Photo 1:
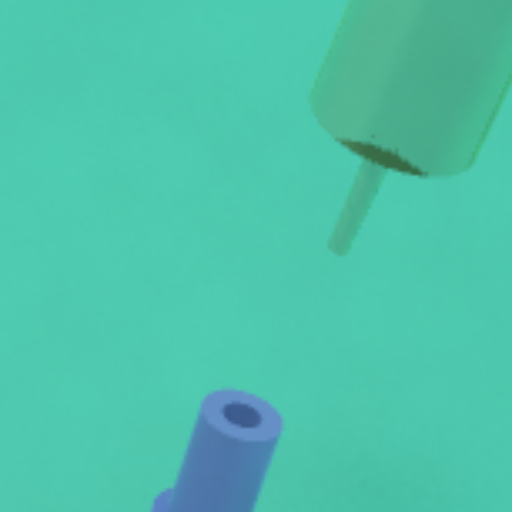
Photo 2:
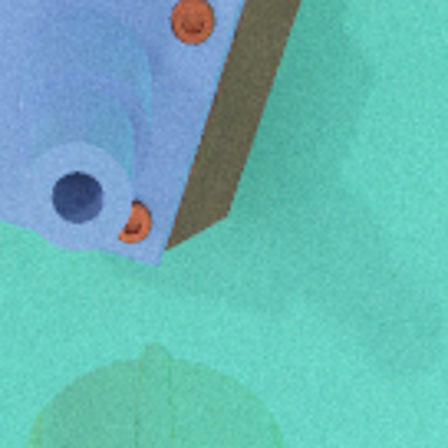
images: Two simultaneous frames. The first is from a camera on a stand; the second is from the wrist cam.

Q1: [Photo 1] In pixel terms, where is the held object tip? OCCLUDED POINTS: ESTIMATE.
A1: x=337, y=248

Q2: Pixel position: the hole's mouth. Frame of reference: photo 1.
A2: x=242, y=415

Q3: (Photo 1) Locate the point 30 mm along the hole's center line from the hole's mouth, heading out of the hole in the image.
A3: x=303, y=236

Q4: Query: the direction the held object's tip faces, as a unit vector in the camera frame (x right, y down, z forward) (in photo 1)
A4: [-0.25, 0.75, 0.61]

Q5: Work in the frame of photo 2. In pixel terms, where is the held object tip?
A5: x=154, y=356

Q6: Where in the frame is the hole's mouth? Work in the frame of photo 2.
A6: x=78, y=198

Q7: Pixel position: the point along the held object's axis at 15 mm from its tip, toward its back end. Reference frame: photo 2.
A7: x=154, y=440

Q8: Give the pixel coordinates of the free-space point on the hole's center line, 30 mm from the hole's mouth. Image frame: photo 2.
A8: x=67, y=317

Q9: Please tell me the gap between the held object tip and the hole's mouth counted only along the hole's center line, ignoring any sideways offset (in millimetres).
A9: 24 mm

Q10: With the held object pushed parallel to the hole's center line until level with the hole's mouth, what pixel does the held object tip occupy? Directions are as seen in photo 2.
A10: x=153, y=257

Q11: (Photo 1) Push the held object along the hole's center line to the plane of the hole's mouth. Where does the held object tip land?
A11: x=287, y=391

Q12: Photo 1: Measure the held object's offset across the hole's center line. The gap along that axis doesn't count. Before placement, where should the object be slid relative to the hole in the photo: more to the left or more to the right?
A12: It should be slid more to the left.

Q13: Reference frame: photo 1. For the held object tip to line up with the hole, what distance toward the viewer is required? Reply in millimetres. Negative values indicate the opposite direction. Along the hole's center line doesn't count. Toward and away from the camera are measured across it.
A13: 9

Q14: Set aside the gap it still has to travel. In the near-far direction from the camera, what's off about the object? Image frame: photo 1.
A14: It's too far from the camera.
